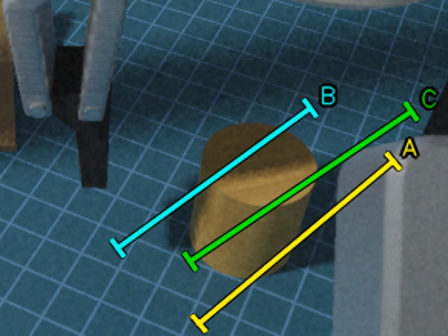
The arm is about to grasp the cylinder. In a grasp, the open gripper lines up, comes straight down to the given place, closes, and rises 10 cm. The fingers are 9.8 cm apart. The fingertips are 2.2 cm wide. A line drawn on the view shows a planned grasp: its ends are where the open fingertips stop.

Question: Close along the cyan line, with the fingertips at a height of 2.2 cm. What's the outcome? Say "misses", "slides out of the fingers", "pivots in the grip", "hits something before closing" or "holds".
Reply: holds
